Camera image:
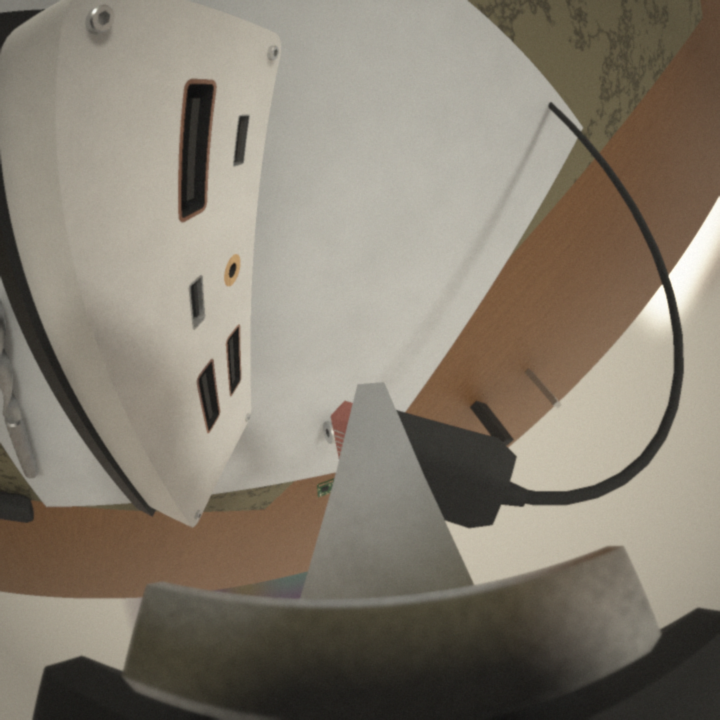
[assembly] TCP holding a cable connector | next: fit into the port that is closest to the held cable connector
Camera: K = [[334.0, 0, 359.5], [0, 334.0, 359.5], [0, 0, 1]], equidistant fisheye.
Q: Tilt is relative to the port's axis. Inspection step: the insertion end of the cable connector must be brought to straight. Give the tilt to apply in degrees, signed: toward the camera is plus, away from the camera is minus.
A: 28.0°
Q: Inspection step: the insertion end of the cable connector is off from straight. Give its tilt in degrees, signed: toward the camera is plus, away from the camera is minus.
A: -28.0°
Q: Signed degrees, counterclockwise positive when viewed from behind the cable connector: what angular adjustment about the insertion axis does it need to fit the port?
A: +4.0
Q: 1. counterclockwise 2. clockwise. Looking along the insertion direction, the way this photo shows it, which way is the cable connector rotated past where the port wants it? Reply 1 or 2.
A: 2
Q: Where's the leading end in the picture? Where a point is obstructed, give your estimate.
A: [343, 439]
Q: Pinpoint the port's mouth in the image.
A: [209, 398]
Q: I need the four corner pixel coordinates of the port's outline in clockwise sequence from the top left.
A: [211, 359], [219, 414], [208, 432], [197, 379]
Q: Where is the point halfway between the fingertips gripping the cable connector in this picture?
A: [375, 441]
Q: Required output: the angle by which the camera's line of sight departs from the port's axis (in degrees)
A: 67.7°
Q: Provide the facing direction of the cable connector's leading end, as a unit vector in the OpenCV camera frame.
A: [-0.86, -0.20, 0.47]
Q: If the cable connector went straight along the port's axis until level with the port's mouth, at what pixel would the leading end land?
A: [212, 395]
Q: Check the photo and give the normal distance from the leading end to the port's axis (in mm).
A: 2 mm
